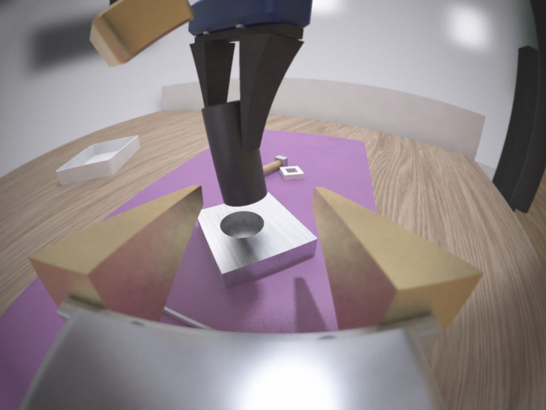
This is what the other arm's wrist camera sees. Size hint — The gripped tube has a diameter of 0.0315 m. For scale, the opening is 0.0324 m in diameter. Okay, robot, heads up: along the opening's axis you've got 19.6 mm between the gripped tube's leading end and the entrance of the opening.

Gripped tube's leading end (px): (245, 195)
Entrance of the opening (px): (242, 223)
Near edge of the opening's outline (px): (243, 237)
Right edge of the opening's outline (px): (264, 221)
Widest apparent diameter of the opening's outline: 44 px
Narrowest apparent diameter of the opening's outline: 26 px
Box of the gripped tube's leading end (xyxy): [223, 186, 267, 206]
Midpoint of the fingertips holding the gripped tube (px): (231, 140)
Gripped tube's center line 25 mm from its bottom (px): (237, 162)
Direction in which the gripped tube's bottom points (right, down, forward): [0.15, 0.88, 0.45]
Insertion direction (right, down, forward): [0.00, 0.85, 0.53]
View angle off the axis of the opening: 53.5 degrees
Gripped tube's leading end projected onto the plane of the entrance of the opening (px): (246, 218)
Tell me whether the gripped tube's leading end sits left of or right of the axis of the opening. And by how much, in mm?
4 mm right
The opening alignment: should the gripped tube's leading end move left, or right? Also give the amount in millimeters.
4 mm left
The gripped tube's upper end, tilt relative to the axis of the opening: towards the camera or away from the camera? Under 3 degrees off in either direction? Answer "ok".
Away
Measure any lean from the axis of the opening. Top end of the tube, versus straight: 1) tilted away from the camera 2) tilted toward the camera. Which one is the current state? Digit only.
1
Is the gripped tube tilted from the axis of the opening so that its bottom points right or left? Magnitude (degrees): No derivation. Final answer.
8.1 degrees right
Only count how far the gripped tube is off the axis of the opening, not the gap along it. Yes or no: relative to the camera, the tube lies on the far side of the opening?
Yes
